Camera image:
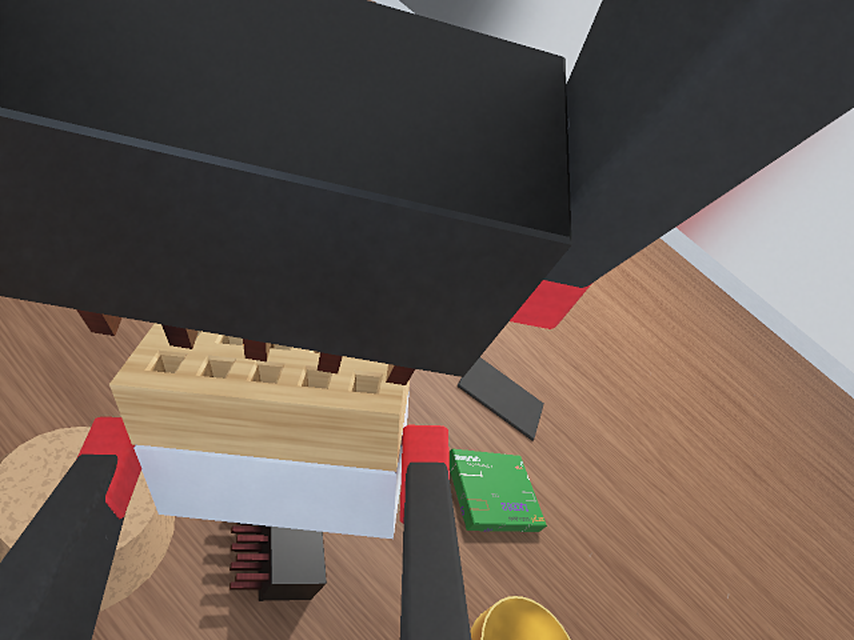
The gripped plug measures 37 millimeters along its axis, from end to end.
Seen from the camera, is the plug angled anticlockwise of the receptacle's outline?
Yes

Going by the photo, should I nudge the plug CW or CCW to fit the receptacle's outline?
Nudge it 3° CW.

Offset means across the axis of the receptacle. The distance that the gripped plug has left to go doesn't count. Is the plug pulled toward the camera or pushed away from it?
pulled

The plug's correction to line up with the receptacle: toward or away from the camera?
Away

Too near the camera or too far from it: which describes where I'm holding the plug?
Too near the camera.

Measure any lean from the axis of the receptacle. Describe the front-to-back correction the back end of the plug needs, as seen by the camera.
Leaning away from the camera

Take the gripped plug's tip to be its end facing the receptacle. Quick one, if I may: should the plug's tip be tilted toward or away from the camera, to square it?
Toward

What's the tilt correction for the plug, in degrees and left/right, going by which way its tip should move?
3° right

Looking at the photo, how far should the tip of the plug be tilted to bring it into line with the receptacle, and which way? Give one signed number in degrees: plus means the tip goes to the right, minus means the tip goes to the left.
3°
